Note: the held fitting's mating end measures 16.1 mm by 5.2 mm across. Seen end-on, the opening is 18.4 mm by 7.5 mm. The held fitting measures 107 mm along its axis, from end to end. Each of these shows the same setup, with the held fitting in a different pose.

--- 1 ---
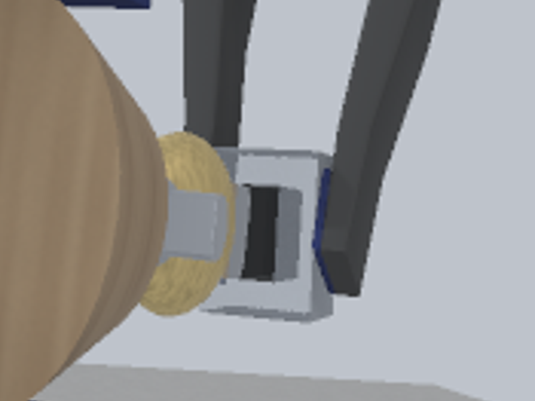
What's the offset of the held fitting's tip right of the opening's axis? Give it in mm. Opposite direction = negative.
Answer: -1
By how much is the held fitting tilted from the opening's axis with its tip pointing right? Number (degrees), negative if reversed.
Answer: -0.8
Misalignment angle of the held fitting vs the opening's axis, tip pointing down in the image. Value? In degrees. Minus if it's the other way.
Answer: 1.3

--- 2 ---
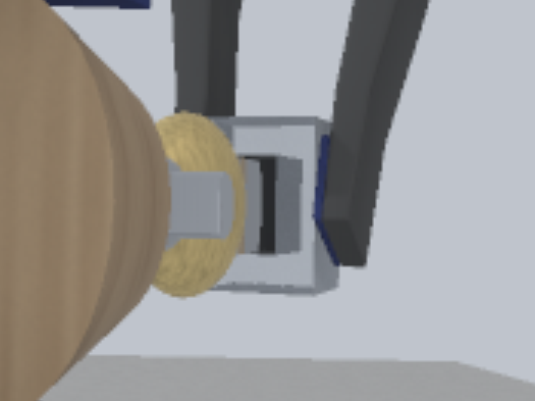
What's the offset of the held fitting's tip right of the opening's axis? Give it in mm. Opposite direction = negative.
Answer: 0
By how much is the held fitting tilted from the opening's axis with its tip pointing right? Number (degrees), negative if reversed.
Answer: 0.0
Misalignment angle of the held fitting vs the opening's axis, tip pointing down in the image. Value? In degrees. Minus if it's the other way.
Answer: 0.1

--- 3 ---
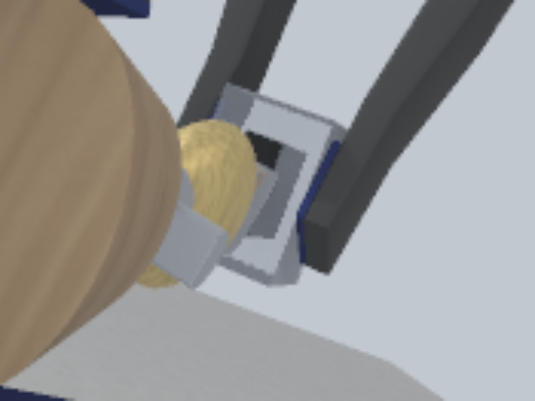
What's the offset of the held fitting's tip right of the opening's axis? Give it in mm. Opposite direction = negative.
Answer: 1
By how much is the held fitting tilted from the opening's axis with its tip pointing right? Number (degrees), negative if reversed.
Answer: 0.9
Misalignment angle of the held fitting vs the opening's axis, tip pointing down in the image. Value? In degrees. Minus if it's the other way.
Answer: -2.1

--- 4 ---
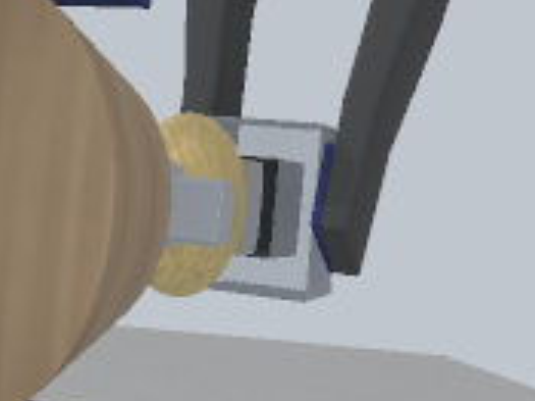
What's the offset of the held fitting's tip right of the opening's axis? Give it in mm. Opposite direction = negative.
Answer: 0
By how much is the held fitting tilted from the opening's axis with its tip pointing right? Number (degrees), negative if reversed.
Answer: 0.0
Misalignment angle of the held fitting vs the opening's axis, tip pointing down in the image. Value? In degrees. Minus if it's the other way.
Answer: 0.0

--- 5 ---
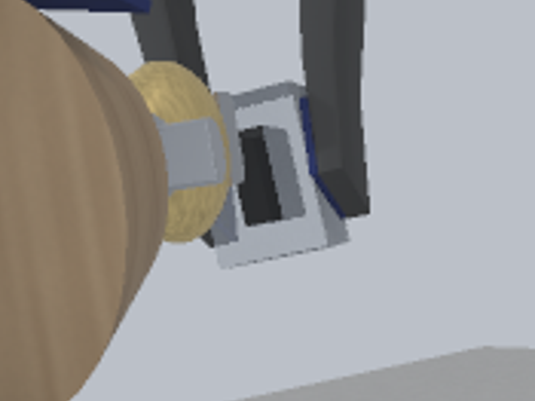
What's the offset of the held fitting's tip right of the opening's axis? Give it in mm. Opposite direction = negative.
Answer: -2
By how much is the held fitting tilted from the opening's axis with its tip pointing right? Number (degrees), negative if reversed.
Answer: -1.9
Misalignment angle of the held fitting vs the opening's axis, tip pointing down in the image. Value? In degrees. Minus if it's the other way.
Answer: -5.4

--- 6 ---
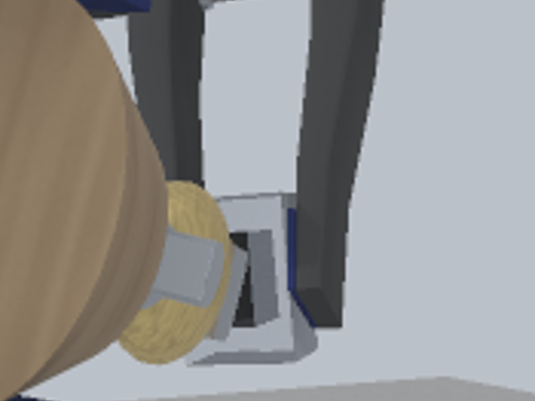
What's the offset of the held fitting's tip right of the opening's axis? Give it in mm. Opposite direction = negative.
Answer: 3
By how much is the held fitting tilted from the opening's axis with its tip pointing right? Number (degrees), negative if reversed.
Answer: -1.1
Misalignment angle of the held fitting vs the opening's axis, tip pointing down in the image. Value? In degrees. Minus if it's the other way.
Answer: 8.9

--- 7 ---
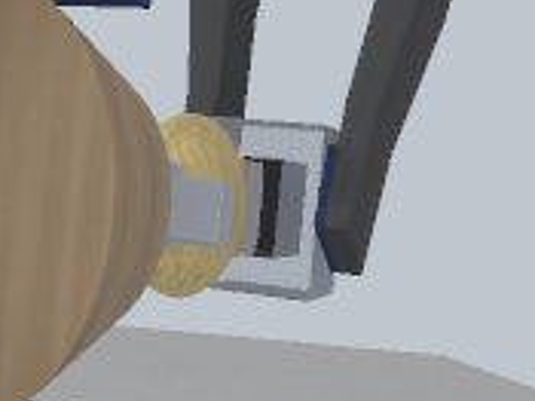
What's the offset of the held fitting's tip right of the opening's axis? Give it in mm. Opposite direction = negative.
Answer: 0
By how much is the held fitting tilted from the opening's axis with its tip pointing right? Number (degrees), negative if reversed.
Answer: 0.0
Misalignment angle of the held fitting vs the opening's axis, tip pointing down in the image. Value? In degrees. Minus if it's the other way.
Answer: 0.1

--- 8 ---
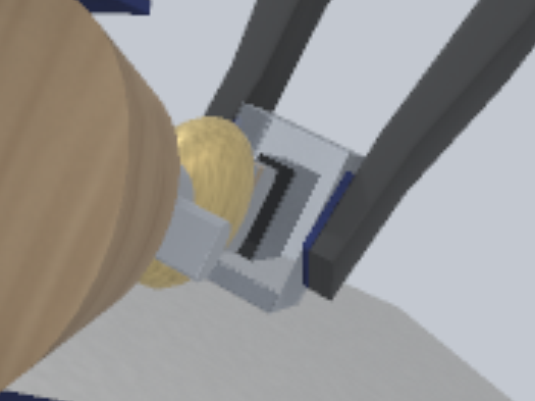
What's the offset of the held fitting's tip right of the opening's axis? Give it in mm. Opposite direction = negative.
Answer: 0
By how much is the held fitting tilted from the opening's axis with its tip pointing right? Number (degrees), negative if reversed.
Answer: 0.0
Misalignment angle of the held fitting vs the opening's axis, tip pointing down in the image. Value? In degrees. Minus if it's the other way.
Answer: -0.2
